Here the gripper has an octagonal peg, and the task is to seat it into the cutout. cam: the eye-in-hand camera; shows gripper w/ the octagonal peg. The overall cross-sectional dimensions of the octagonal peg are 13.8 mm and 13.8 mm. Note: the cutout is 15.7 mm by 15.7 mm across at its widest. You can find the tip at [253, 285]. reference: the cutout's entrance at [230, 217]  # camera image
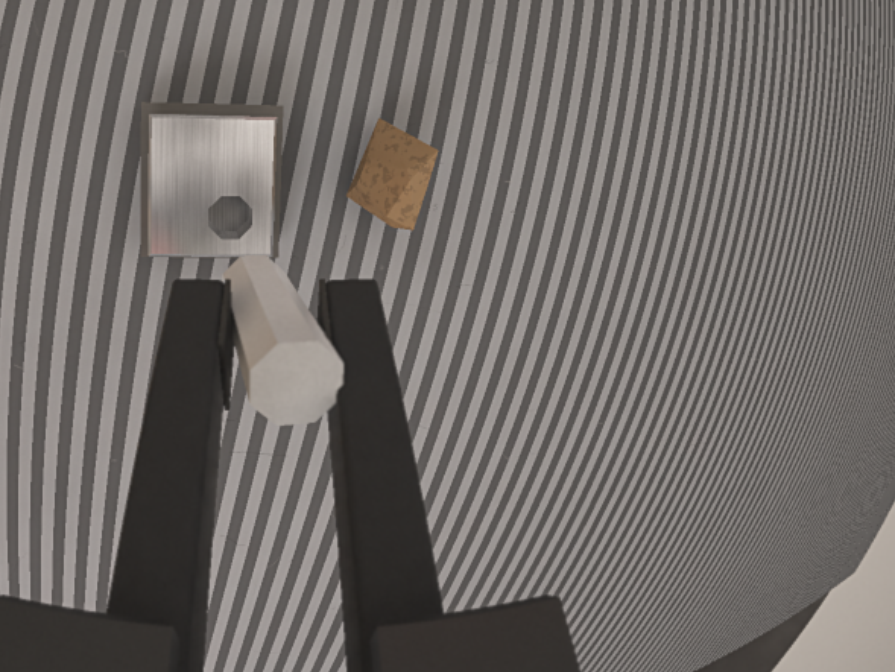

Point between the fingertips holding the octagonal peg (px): [275, 313]
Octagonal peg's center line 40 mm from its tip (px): [286, 360]

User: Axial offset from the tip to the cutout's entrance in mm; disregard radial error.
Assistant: Unclear when looking along the axis: about 72 to 94 mm. A look from the side would settle it.
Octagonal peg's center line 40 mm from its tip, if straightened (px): [278, 359]
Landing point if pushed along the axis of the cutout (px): [232, 217]
